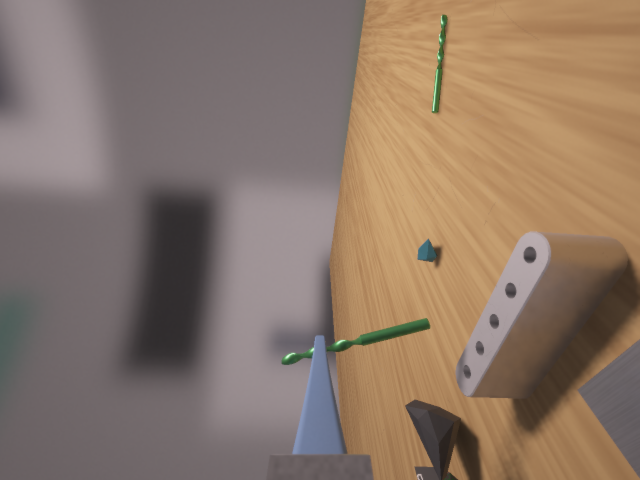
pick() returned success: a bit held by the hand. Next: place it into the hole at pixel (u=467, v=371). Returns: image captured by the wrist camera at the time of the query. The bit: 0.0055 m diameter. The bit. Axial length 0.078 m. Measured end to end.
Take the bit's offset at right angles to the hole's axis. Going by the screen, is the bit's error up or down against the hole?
The error is up on the screen.
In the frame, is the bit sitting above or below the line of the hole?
Above
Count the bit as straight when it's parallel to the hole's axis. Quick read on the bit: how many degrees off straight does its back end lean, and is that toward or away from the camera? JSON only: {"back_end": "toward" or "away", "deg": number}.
{"back_end": "away", "deg": 17.9}
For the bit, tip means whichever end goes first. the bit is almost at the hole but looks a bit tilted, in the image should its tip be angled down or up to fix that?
its tip should be angled down.
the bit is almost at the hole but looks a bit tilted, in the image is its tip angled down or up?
its tip is angled up.
